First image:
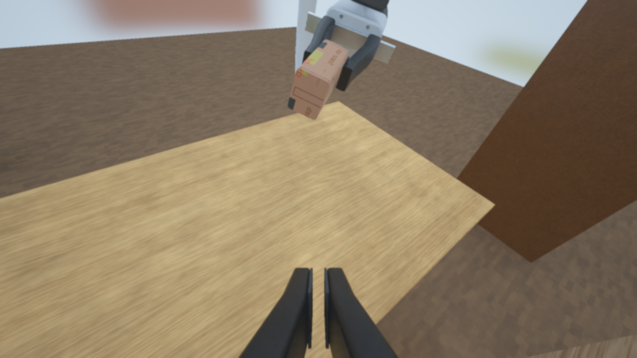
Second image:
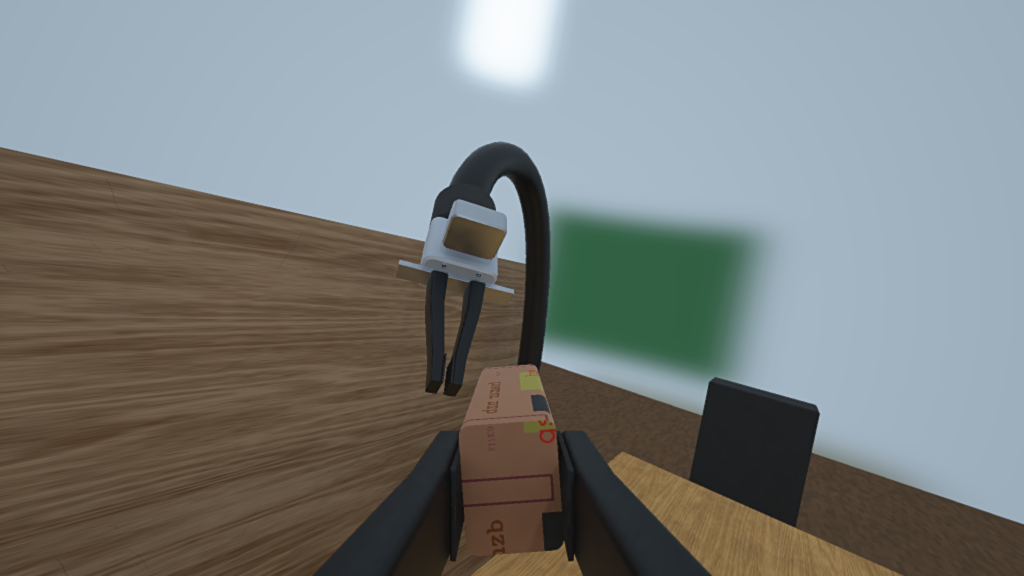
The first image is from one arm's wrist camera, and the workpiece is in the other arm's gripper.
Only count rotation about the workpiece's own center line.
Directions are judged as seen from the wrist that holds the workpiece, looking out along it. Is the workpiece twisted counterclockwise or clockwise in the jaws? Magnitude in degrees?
counterclockwise, 4 degrees
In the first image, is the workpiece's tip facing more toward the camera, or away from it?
toward
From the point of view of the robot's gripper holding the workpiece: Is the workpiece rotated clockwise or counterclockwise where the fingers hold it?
counterclockwise
